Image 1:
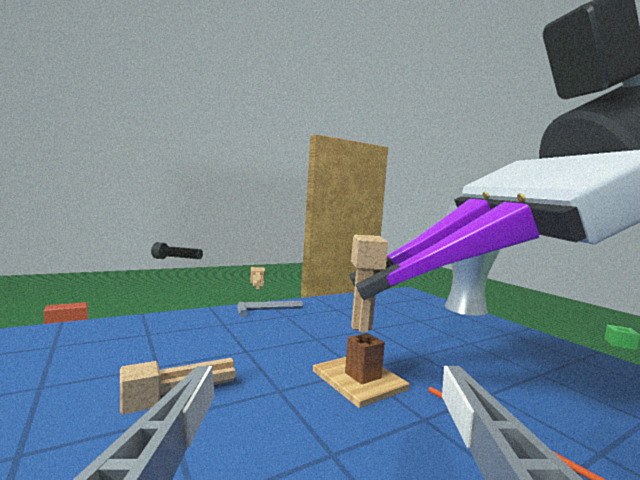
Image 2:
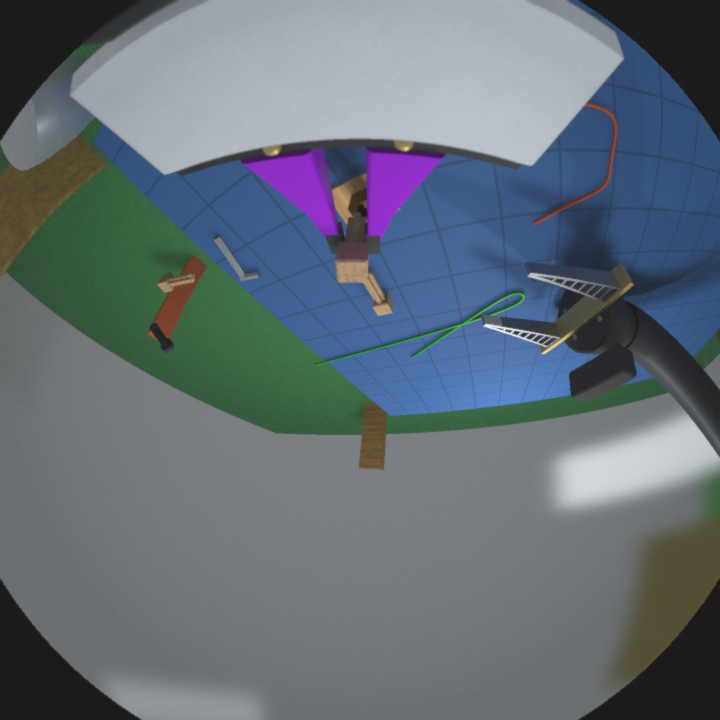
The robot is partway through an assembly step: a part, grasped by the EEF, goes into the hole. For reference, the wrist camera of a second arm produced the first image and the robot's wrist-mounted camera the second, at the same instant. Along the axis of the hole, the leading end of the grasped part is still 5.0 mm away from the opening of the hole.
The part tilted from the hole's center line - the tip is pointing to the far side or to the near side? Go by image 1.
far side

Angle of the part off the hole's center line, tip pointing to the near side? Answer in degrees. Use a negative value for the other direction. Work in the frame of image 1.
-2.2

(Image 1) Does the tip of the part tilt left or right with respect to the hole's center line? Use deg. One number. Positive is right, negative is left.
-0.8

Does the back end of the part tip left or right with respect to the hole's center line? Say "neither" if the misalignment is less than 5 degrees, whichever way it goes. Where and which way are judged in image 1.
neither

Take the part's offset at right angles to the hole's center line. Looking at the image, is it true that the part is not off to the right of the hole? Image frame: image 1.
Yes

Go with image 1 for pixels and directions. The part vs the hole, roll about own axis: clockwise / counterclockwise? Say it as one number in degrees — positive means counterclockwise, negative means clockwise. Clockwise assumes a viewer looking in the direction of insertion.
-28.3

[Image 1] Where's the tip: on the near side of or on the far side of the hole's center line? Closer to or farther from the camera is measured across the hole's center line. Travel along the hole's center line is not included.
far side

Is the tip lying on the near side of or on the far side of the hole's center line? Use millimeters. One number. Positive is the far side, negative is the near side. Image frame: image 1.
2.9

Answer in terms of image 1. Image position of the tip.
(361, 329)

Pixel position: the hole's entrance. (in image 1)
(366, 339)

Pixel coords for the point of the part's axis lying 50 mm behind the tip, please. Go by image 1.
(369, 244)

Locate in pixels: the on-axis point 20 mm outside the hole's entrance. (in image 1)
(368, 306)

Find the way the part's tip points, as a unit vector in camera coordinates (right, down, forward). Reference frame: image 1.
[-0.08, 0.98, 0.16]

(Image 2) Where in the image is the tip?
(357, 219)

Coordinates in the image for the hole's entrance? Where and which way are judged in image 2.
(363, 212)

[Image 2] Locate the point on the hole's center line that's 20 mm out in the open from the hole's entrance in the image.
(360, 228)

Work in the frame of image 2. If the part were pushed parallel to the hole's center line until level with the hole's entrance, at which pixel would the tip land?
(358, 215)

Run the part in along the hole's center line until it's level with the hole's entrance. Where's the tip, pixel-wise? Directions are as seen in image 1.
(360, 337)
